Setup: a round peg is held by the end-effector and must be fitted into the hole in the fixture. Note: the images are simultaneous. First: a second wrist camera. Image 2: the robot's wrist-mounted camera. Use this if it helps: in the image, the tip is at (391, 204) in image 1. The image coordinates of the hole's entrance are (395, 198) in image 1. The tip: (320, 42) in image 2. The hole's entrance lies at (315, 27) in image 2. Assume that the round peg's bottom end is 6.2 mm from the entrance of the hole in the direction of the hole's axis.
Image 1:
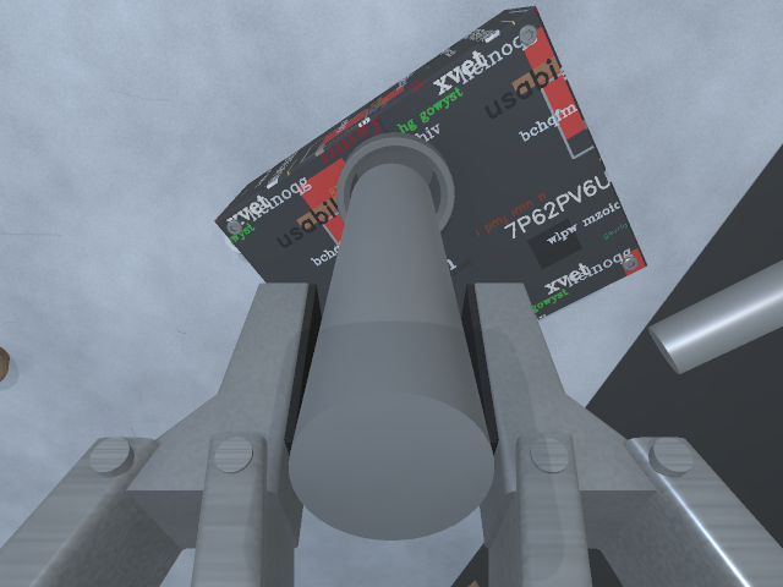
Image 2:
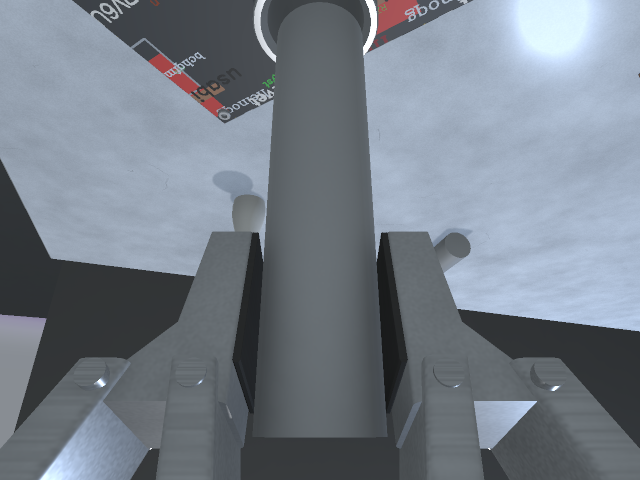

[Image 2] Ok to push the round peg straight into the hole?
Yes. It's lined up and straight, so guide it straight in.
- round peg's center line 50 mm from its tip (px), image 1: (391, 273)
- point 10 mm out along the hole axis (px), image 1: (395, 208)
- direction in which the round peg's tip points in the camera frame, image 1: [0.00, -0.47, 0.88]
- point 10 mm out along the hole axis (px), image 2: (315, 50)
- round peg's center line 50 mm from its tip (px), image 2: (320, 181)
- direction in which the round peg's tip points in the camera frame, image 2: [0.00, -0.91, 0.42]
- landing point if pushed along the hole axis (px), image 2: (320, 28)
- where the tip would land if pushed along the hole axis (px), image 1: (391, 198)
